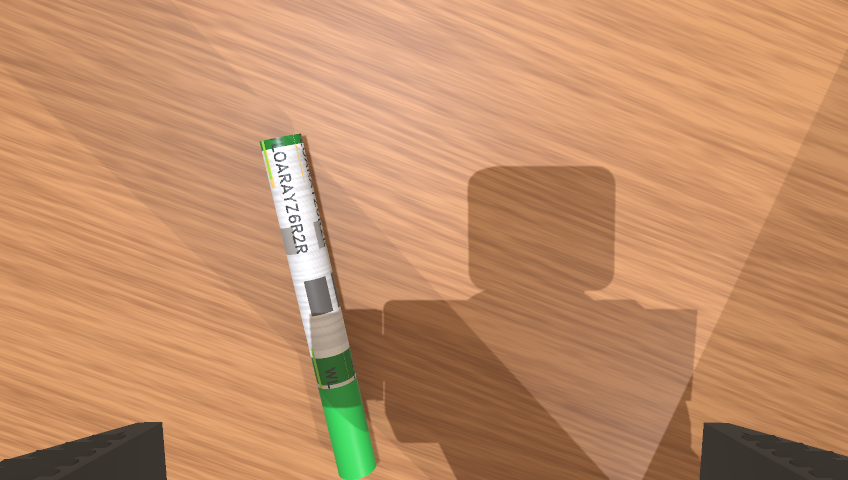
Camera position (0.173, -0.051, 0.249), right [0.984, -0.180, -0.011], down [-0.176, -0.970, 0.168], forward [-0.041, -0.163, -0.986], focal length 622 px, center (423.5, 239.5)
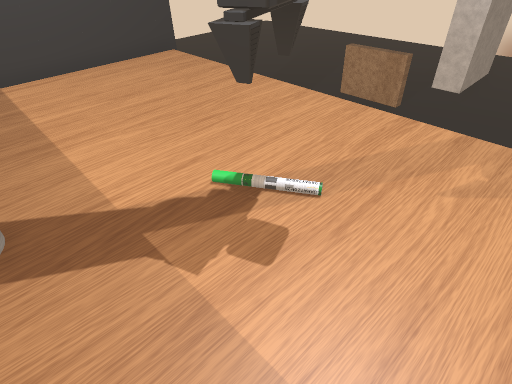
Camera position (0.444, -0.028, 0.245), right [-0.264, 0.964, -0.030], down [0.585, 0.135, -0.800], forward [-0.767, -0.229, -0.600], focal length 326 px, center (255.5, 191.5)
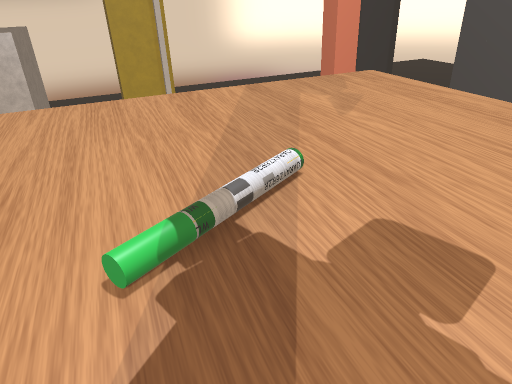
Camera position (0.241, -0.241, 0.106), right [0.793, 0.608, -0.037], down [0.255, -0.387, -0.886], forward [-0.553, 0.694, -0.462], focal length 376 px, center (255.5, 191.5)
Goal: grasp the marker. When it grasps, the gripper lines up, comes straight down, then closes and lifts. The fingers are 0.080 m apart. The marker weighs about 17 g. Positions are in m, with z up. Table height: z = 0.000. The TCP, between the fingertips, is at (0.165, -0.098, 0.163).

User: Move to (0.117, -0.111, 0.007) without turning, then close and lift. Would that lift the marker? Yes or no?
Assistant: Yes

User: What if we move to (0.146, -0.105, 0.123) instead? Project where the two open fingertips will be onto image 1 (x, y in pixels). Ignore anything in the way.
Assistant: (167, 403) and (535, 403)

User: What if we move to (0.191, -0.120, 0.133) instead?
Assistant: (376, 458) and (775, 459)

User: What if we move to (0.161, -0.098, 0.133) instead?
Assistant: (208, 382) and (614, 382)
